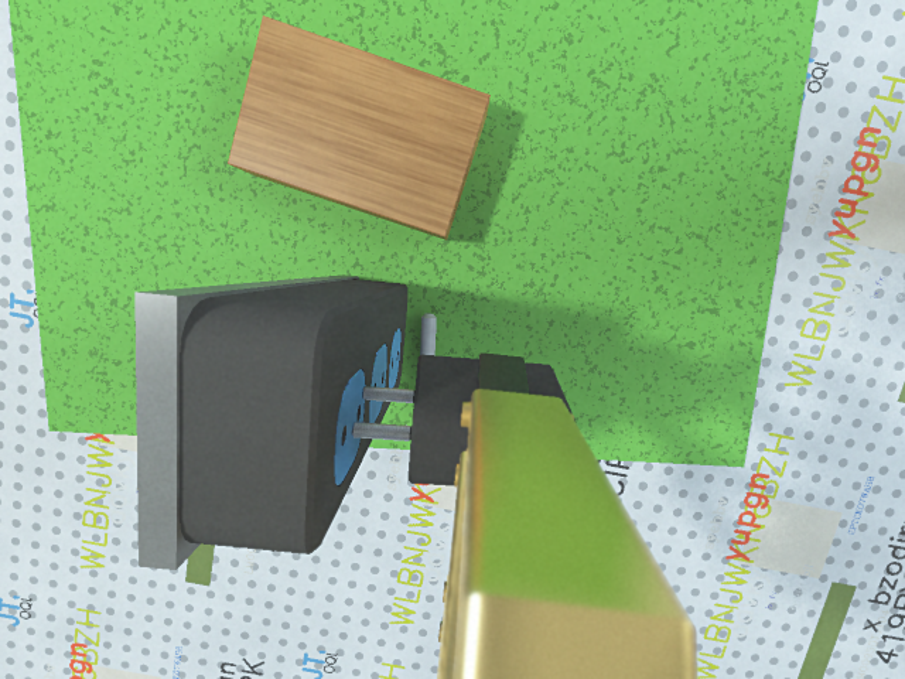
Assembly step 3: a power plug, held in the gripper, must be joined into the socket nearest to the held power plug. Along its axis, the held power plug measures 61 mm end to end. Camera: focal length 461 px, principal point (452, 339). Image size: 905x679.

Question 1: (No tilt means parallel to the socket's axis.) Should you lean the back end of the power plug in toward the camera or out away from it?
toward

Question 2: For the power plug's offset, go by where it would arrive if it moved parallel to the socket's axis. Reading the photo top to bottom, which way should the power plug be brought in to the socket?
Toward the bottom

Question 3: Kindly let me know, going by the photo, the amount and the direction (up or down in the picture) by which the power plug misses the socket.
Up, 4 mm

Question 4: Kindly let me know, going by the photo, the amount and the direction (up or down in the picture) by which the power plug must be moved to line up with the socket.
Down, 4 mm

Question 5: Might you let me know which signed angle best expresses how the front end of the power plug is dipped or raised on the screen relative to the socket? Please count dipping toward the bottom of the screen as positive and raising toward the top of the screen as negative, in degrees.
+2°

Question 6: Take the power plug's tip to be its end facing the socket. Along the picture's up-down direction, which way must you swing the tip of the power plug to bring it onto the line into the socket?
Upward
